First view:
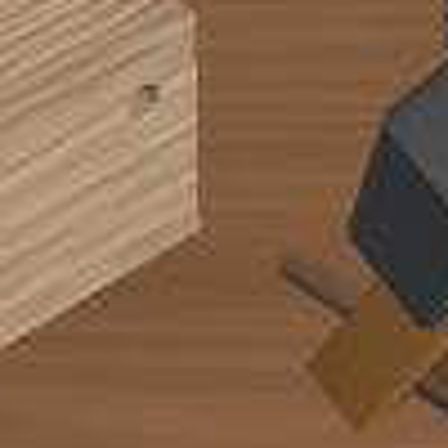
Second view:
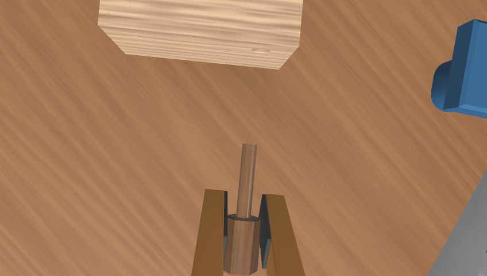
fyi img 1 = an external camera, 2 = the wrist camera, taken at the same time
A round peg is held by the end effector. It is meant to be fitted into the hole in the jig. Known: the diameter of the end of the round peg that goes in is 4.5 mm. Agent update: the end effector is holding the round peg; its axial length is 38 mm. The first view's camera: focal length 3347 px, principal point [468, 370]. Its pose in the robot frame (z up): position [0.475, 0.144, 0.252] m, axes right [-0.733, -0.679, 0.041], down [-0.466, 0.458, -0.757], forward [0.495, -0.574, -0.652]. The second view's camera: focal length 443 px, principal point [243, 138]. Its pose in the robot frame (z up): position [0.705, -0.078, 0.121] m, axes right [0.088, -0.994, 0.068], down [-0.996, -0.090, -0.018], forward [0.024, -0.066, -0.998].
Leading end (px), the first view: [290, 262]
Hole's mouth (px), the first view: [145, 103]
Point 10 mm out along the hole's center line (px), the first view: [199, 136]
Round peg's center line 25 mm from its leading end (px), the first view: [435, 354]
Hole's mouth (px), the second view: [260, 50]
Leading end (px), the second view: [249, 144]
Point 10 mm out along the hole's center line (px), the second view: [257, 86]
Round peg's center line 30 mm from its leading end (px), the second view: [240, 243]
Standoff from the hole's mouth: 26.2 mm
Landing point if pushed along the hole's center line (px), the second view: [257, 58]
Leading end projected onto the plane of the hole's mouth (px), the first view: [147, 171]
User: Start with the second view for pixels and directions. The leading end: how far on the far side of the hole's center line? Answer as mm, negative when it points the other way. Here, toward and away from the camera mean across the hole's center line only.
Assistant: 10.9
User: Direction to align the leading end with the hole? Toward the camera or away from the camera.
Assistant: Toward
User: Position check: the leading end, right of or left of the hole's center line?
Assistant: Left
